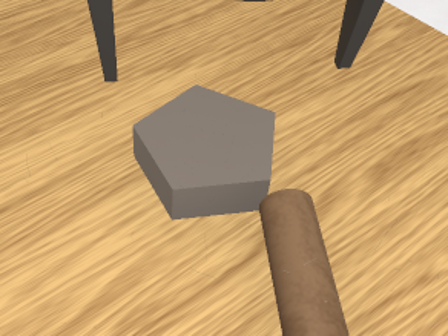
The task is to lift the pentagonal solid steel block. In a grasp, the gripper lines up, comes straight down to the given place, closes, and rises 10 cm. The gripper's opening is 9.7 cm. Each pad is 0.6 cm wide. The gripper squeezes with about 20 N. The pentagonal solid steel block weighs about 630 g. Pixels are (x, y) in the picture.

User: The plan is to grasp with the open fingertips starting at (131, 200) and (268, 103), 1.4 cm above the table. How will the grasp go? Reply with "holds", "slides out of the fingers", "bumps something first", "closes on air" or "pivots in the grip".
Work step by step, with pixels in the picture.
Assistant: Way in: clear.
The fingers overlap it by 0.9 cm from their tips.
Width at the pads: 6.7 cm
Once gripped, the pads press on it about 20° from head-on.
Weight: about 630 g
Center of mass: (207, 151), 0.2 cm horizontally from the middle of where it's gripped
The pads can hold that.
Answer: holds
